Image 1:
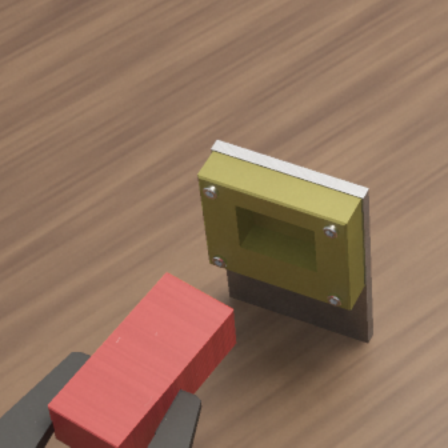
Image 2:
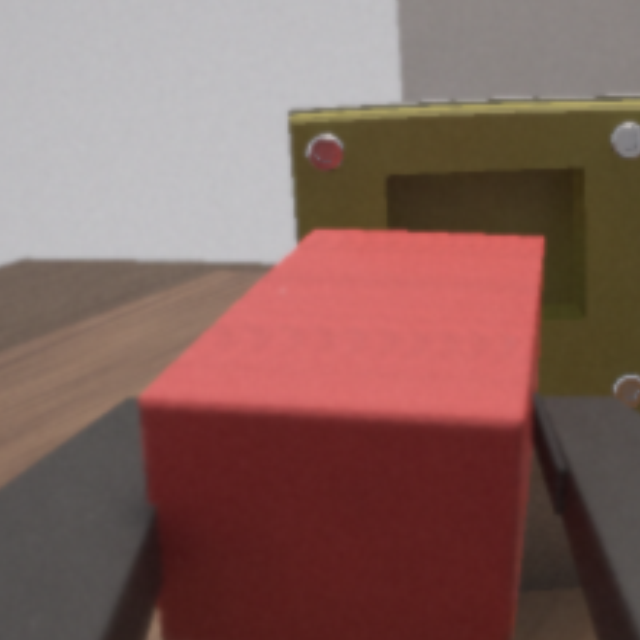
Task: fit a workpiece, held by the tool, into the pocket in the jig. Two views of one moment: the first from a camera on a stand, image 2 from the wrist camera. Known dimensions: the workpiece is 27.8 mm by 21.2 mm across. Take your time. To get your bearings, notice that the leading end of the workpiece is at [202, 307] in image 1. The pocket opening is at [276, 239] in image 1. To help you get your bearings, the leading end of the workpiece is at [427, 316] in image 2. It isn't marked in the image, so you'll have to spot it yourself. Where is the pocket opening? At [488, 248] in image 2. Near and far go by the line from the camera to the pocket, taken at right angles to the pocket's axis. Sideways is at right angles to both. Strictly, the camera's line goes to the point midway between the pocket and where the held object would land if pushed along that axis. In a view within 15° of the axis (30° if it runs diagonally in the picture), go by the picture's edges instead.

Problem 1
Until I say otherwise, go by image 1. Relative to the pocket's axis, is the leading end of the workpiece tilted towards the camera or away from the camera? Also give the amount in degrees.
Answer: Towards, 6 deg

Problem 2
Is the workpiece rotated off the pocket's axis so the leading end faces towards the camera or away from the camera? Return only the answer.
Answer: Towards

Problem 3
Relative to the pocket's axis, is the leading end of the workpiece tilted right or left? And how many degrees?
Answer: Right, 8 deg

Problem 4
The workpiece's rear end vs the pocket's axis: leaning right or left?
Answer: Left

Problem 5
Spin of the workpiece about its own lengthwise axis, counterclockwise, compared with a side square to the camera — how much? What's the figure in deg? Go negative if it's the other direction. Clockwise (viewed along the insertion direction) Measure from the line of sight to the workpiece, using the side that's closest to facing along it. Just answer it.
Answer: 23

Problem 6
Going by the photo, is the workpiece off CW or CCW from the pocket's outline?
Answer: It's off 3° CW.

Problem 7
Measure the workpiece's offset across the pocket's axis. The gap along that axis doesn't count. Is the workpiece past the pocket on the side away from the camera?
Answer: Yes

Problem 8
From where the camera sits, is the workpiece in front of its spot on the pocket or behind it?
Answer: behind

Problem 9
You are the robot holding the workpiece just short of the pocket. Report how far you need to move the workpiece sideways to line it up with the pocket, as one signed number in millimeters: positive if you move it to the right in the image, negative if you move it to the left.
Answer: +9.4 mm

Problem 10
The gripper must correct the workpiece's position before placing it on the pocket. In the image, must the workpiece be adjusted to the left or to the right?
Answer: To the right
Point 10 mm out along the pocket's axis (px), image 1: [263, 260]
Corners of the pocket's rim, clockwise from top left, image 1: [235, 205], [314, 231], [317, 272], [239, 247]
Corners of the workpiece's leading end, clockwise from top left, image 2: [319, 232], [540, 240], [533, 399], [322, 388]
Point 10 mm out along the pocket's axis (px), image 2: [494, 259]
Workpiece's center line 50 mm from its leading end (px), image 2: [354, 481]
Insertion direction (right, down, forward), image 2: [0.00, -0.32, 0.95]
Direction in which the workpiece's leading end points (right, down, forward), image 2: [0.17, -0.36, 0.92]
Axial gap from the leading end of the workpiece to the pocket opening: 3.48 cm
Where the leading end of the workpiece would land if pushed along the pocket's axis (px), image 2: [417, 264]
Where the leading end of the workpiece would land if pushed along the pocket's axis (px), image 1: [248, 233]

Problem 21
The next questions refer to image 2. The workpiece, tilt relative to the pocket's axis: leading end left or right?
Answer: Right

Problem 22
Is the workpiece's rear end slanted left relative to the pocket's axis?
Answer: Yes
